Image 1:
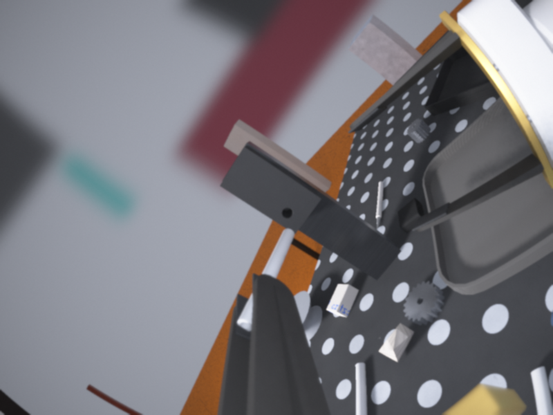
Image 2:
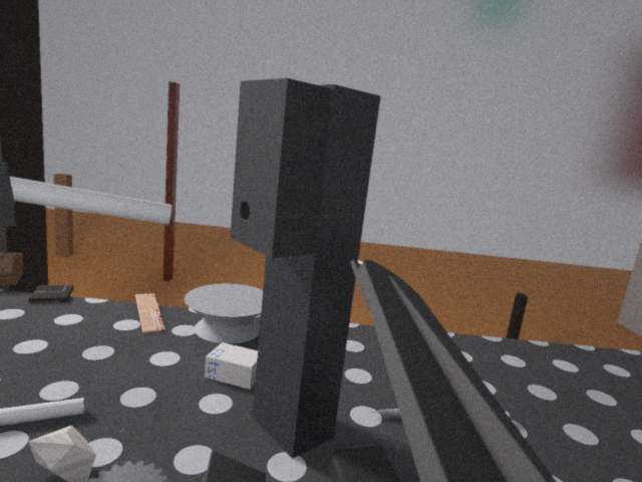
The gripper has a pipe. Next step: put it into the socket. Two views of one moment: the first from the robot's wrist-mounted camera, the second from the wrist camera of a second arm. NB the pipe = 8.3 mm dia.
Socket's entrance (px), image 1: (287, 213)
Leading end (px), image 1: (288, 233)
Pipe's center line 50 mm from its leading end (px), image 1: (266, 280)
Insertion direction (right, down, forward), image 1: [-0.01, -0.28, 0.96]
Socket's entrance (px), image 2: (244, 211)
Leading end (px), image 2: (169, 214)
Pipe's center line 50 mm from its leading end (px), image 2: (26, 190)
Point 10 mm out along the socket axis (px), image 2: (224, 211)
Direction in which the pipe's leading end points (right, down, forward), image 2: [0.89, 0.15, 0.43]
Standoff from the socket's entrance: 32.6 mm
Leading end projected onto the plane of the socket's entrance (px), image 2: (239, 213)
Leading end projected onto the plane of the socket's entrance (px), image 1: (286, 218)
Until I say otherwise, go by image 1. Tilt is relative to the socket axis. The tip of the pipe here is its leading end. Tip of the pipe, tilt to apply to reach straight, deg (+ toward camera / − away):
-8.1°
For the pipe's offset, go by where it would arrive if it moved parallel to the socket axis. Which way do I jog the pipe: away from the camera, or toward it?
toward
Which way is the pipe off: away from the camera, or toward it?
away
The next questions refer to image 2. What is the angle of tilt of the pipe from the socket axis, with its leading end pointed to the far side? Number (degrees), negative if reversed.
-16.4
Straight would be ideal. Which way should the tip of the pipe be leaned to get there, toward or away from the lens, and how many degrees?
Away from the lens, 16.4°
